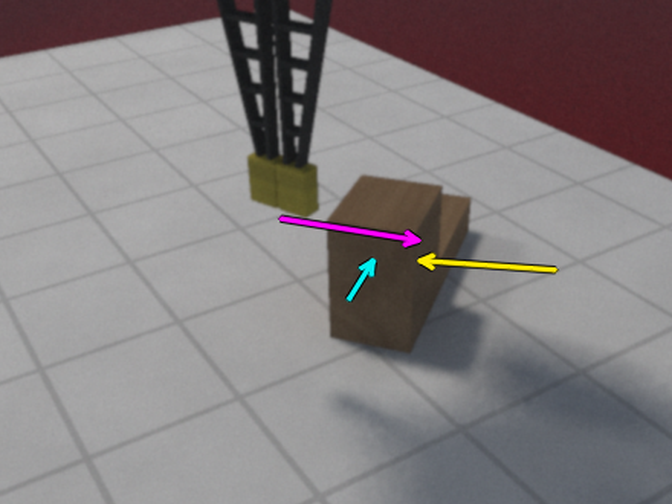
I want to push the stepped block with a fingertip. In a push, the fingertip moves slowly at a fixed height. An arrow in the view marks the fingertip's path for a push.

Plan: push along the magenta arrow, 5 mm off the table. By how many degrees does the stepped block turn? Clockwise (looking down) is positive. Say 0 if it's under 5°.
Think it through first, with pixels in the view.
The push goes from (281, 218) to (418, 240).
In the view, it goes mostly right.
The center of mass is at (397, 254). Projected to the push's height, it's at (397, 283).
The push's line passes above the center of mass.
Pushing right, above the center of mass, turns it clockwise.
Answer: 25
